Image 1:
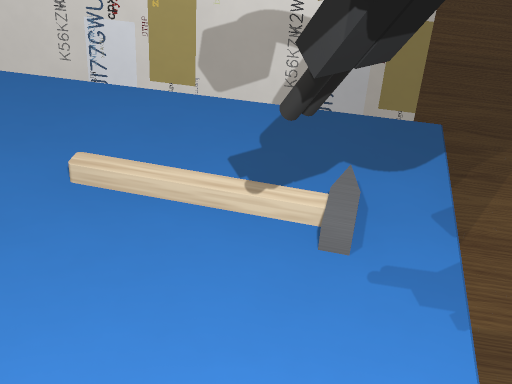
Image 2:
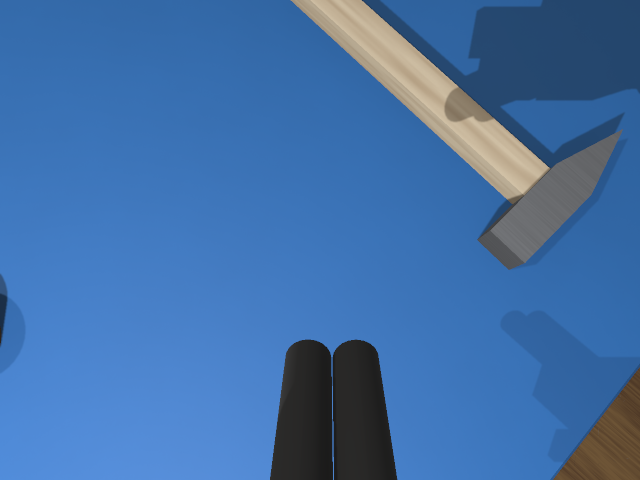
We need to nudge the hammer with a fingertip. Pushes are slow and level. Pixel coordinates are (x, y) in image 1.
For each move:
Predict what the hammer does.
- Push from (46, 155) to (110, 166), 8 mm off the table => It slides along with almost no turn.
